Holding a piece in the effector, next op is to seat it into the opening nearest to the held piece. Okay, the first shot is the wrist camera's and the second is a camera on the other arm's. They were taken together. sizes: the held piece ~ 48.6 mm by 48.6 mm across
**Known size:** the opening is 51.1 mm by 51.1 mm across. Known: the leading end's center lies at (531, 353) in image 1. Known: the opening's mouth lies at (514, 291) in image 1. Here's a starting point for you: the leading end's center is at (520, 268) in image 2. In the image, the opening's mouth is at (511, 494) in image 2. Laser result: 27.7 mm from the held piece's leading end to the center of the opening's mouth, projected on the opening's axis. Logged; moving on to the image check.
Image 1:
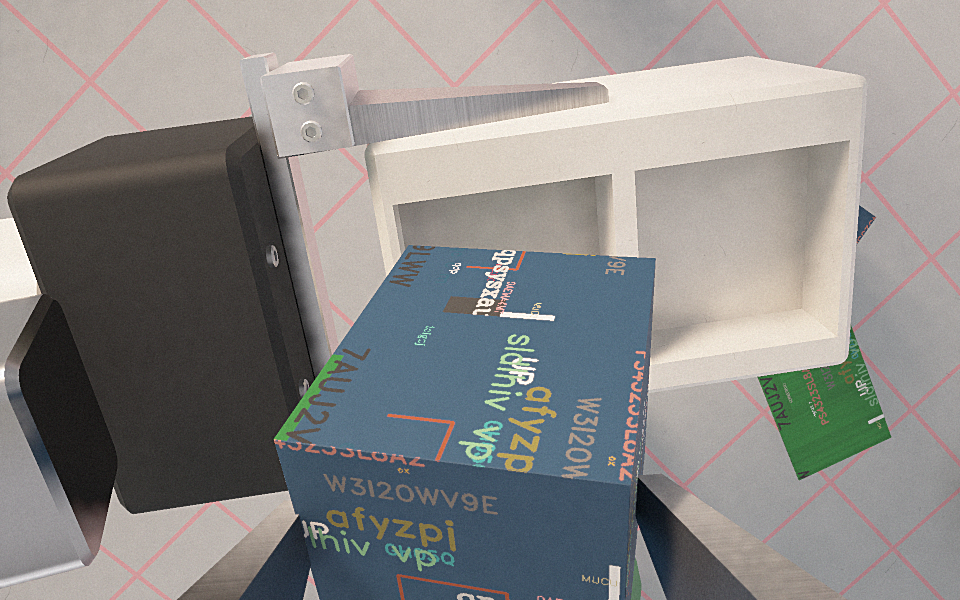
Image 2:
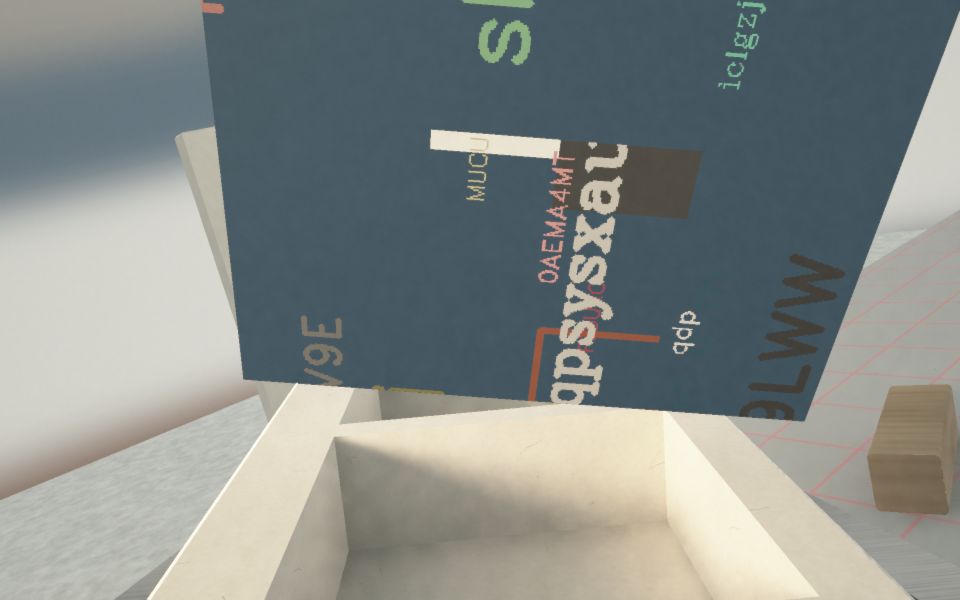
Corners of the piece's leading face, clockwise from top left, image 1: (408, 244), (655, 257), (644, 452), (433, 428)
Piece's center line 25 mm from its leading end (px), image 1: (506, 432)
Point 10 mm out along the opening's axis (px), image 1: (519, 307)
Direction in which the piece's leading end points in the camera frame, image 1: [0.24, -0.52, 0.82]
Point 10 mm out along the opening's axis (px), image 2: (504, 416)
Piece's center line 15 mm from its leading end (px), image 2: (534, 141)
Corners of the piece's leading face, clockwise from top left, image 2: (346, 173), (687, 200), (804, 422), (243, 380)
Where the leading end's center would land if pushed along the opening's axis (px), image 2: (537, 492)
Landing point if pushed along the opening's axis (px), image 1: (515, 303)
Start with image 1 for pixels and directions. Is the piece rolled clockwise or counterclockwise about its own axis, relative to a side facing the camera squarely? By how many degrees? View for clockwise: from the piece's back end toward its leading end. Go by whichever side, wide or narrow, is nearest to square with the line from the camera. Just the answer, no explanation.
16° counterclockwise
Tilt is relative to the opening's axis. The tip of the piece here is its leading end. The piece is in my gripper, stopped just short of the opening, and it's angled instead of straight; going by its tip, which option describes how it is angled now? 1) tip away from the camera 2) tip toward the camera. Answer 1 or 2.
2
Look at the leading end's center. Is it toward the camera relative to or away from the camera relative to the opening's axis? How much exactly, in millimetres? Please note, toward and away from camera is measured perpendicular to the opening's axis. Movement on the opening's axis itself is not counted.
3.1 mm away
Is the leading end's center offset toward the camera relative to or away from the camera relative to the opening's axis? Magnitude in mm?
3.1 mm away
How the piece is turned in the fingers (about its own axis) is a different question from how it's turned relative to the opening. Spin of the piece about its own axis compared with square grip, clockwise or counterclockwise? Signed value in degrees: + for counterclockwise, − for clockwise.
2
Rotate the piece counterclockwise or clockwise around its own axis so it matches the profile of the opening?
Counterclockwise
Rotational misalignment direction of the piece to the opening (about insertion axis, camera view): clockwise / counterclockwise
clockwise
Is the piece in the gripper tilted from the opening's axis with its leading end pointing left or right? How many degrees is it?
21° right
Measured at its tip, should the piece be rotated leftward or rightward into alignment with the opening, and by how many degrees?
Leftward, 21°
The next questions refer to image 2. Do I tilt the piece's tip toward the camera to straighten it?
Yes.
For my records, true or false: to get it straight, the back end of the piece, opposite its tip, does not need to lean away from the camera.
False
